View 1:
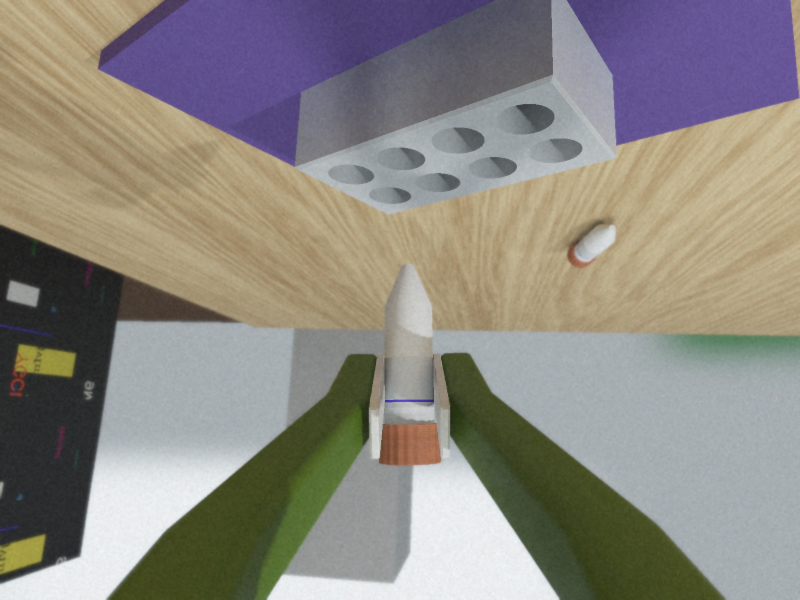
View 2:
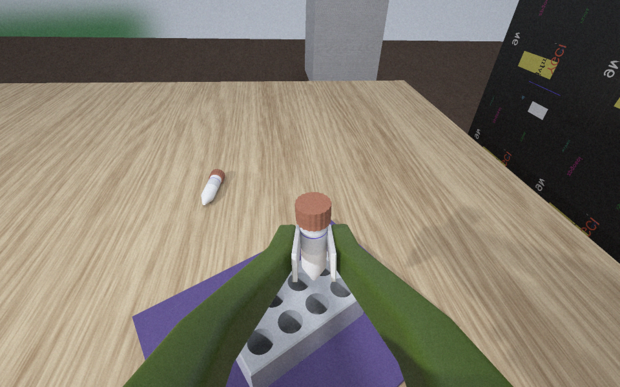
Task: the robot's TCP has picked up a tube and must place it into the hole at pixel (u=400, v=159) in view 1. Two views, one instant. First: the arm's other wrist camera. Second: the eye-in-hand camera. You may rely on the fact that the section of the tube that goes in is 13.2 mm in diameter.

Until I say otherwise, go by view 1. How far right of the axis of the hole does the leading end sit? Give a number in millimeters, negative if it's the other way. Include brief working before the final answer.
Leading end at (407, 265), hole at (400, 159)
Gap along the axis ≈ 36.2 mm
Pushed straight in, it lands at (411, 148)
Its miss has a component of 10.8 px right
Scale that way ≈ 3.28 px/mm
Offset = 10.8 / 3.28 = 3.3 mm
Answer: 3.3
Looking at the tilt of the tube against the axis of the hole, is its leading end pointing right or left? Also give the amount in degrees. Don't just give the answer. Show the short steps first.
Leading end at (407, 265)
50 mm back along its center line: (410, 447)
If it were straight, that would be at (400, 447)
The difference has a component of 9.1 px right
At about 3.77 px/mm, that's 9.1 / 3.77 = 2.4 mm
Its back end leans asin(2.4 / 50) = 3° that way, so its leading end points left
Answer: Left, 3°
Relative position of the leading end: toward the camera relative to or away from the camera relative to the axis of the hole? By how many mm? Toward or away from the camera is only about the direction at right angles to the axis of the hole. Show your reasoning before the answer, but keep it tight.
View 1: leading end at (407, 265), hole at (400, 159)
View 2: leading end at (314, 277), hole at (317, 303)
Let g be the gap along the axis, d the offset away from view 1's camera, and s the offset to the right in view 1
s ≈ 3.3 mm
In view 1 it looks 29.2 mm out along the axis: 0.89 g + 0.45 d = 29.2
In view 2 it looks 13.2 mm out along the axis: 0.53 g + 0.84 d - 0.06 s = 13.2
Solving: g = 36.3 mm, d = -7.0 mm
Answer: Toward, 7.0 mm
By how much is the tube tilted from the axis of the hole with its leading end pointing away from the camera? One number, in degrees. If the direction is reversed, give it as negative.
-1
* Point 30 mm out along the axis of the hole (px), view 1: (396, 251)
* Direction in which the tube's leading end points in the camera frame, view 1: [-0.01, -0.98, 0.21]
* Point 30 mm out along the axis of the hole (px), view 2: (319, 274)
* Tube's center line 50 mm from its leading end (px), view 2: (313, 209)
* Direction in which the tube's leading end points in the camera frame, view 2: [0.01, 0.80, 0.60]
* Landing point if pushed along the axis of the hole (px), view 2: (311, 313)
